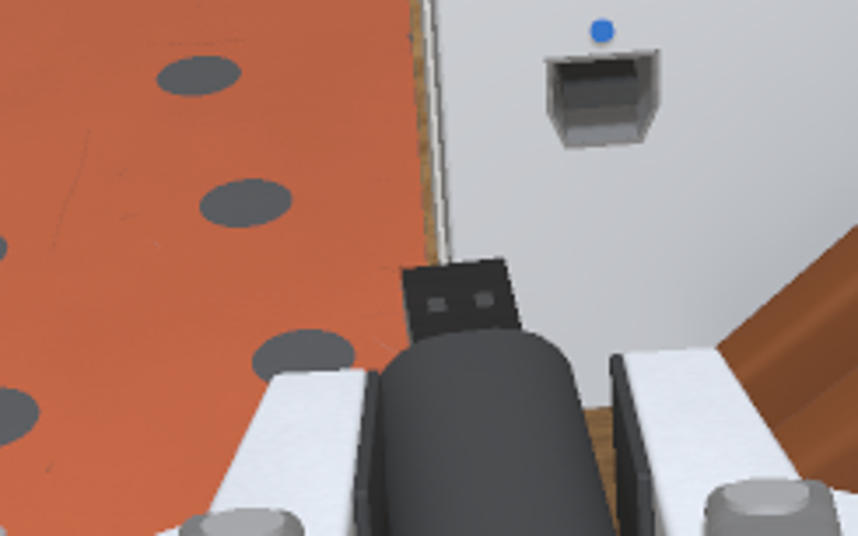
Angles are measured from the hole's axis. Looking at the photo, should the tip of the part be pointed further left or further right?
It should be pointed further right.
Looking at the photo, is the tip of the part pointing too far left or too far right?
It's pointing too far left.
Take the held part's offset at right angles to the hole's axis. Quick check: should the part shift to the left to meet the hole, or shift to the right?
It should shift to the right.
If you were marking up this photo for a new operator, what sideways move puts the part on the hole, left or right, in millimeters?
Right, 15 mm
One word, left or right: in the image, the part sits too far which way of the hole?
left
